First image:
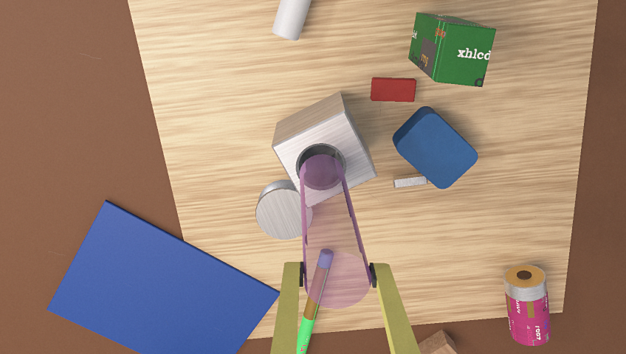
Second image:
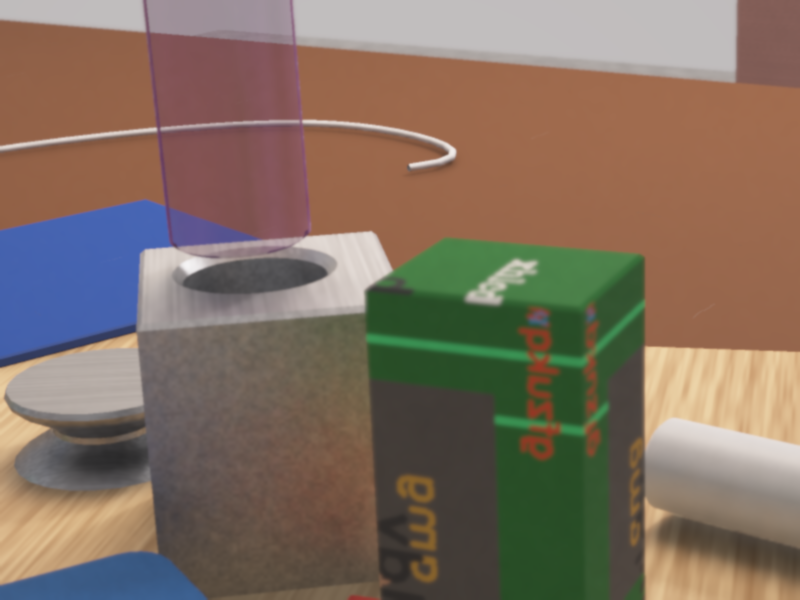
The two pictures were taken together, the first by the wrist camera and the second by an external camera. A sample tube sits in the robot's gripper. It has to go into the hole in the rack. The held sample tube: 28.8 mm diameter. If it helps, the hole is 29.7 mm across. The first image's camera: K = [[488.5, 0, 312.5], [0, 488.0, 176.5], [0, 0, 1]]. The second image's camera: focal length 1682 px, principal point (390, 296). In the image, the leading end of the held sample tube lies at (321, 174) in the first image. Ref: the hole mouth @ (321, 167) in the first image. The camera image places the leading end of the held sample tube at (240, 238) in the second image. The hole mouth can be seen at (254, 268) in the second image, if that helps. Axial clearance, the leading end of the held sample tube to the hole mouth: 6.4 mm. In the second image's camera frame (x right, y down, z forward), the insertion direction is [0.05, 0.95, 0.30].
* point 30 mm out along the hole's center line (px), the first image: (321, 185)
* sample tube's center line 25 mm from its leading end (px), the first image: (323, 190)
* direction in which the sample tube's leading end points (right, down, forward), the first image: [-0.04, -0.38, 0.92]
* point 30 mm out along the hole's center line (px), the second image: (244, 124)
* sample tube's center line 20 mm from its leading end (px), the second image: (231, 142)
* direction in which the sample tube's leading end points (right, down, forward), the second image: [0.06, 0.94, 0.34]
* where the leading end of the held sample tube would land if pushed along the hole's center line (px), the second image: (243, 268)
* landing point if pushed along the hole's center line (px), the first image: (321, 170)
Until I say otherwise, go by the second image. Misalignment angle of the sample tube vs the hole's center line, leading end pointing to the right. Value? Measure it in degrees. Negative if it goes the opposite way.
1
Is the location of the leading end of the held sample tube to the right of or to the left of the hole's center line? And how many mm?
2.4 mm left
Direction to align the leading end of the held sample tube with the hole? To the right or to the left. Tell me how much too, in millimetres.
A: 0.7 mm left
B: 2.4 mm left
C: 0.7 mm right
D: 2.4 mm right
D
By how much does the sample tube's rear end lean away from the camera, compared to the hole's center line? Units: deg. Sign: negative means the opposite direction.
-2
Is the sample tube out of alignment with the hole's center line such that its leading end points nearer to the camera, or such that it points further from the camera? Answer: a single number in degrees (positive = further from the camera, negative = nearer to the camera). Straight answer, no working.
2
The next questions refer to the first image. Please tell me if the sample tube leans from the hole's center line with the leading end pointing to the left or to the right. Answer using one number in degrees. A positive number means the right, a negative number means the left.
-2
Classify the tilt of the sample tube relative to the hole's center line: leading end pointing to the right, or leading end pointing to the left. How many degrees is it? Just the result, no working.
2 degrees left
